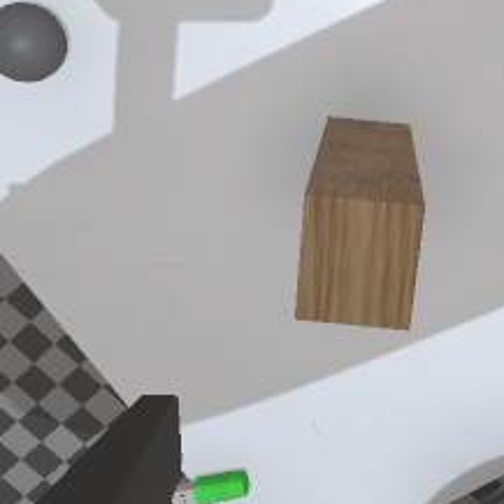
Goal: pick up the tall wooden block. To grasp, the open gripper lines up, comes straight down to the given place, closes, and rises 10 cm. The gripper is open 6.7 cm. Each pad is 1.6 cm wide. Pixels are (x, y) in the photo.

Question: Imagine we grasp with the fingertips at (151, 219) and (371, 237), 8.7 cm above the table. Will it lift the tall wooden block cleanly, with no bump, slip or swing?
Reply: No
